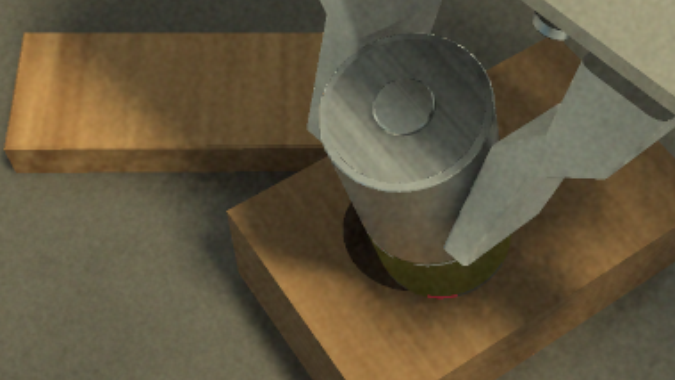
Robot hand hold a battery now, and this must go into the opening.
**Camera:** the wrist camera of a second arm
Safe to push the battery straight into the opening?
No. Swing the battery's top 11 degrees right and 10 degrees farther from the camera, pivoting on its bottom. Shift the battery 6.6 mm left and 1.7 mm farther from the camera. Then push it straight in.

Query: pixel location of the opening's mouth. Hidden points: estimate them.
(410, 230)

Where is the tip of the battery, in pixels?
(443, 235)

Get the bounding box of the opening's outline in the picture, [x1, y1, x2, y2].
[342, 173, 477, 291]

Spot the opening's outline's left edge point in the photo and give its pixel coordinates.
(343, 219)

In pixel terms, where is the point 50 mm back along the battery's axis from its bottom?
(404, 108)

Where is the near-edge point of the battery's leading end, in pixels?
(435, 298)

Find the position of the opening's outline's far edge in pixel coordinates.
(420, 174)

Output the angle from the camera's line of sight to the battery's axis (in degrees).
23 degrees

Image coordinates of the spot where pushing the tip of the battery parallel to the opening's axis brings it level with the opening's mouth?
(442, 243)

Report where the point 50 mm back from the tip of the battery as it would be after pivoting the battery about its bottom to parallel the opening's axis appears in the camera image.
(477, 67)
